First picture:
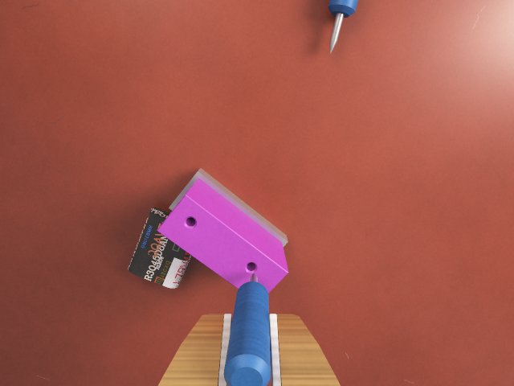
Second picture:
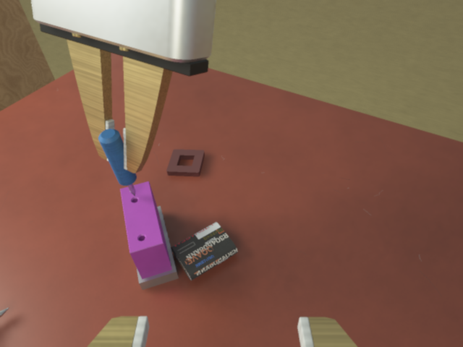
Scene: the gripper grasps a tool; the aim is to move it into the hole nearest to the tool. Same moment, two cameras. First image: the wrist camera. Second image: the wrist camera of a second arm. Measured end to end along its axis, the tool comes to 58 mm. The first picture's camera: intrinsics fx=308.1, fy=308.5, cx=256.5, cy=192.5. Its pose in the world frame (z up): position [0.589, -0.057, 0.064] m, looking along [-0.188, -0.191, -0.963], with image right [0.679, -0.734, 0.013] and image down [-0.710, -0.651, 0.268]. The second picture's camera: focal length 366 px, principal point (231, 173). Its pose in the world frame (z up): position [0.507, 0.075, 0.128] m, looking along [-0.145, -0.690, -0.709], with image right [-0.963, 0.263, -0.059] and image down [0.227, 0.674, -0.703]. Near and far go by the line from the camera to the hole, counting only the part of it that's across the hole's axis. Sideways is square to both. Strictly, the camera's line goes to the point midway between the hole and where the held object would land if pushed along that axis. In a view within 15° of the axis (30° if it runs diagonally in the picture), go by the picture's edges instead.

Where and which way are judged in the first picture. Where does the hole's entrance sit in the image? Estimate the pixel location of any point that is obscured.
(251, 267)

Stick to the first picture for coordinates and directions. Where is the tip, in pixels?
(254, 273)

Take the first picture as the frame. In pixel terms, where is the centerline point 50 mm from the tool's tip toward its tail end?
(248, 357)

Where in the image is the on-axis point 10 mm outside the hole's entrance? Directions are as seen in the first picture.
(251, 280)

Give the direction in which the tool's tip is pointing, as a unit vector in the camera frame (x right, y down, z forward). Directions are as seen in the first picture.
[0.02, -0.21, 0.98]

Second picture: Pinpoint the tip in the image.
(135, 195)

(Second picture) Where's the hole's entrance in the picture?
(134, 199)

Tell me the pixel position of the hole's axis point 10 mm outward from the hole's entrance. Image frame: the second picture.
(131, 189)

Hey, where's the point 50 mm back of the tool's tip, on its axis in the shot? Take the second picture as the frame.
(112, 143)

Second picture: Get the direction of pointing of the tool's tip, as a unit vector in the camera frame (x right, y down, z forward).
[0.06, 0.65, 0.76]

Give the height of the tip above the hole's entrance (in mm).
1 mm

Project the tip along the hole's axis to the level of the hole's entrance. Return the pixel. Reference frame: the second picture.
(135, 197)

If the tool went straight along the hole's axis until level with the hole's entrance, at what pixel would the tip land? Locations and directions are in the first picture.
(254, 271)

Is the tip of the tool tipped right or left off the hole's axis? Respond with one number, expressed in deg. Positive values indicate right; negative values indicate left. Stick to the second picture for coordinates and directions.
2

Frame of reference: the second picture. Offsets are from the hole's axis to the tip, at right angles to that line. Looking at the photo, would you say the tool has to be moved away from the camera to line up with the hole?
No

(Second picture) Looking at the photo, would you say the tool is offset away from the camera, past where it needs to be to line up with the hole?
Yes

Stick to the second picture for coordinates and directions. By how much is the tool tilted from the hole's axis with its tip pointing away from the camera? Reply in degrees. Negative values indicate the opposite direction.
4

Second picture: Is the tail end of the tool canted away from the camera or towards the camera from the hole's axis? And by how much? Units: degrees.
towards, 4°

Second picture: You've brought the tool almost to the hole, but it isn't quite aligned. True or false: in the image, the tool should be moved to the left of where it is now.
True

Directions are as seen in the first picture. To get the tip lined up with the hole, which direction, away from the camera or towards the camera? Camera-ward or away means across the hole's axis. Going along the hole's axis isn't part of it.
towards

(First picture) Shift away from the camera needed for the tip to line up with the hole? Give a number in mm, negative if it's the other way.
-2
